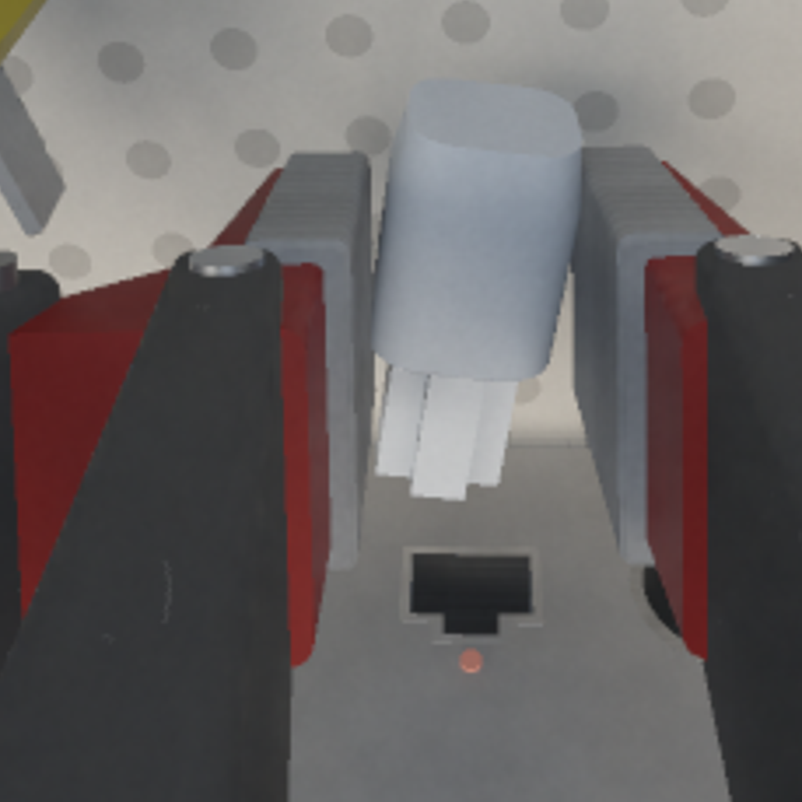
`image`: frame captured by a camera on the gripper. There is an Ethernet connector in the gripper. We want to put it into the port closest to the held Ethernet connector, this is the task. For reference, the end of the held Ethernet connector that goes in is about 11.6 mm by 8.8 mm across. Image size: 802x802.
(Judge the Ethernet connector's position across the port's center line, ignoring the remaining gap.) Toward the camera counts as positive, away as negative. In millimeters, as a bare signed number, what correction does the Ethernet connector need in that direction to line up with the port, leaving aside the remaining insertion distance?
3.5

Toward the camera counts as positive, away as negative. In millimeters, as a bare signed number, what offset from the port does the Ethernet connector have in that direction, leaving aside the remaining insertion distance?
-3.5

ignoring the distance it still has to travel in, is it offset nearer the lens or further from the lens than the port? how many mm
further from the lens, 3.5 mm

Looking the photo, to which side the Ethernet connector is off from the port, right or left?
Left

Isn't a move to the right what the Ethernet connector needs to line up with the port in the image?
Yes

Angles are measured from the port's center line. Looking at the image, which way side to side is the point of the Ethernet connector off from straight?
Left

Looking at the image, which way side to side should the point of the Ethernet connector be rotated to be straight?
Right

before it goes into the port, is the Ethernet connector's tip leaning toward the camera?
yes
